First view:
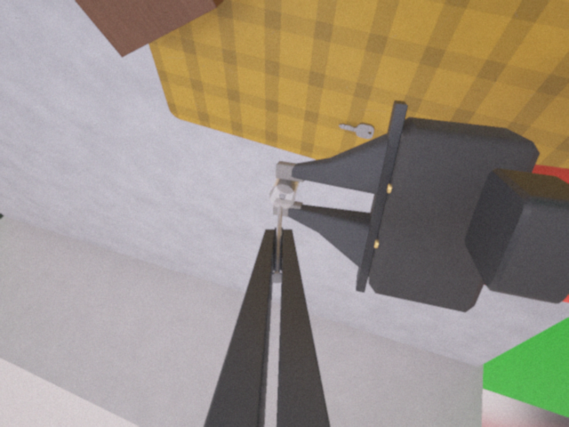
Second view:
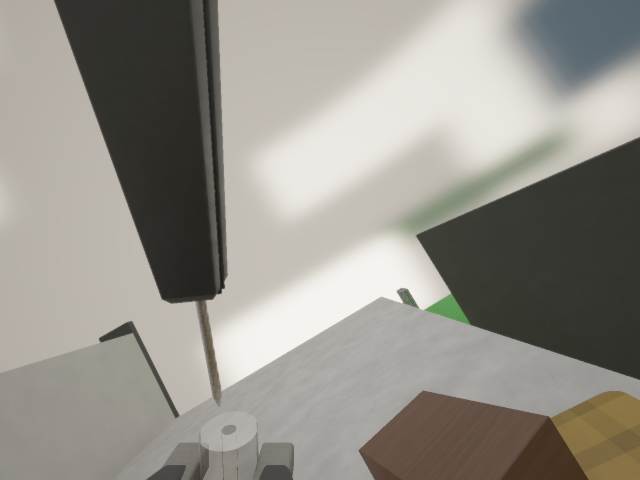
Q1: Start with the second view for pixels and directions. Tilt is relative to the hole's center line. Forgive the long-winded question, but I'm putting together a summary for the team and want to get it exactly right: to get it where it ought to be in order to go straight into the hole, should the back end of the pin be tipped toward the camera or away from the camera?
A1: Away
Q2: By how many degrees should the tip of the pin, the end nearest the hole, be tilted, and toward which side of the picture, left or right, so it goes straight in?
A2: 6° to the left
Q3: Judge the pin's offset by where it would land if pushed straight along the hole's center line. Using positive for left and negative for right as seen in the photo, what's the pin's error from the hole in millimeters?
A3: +2 mm
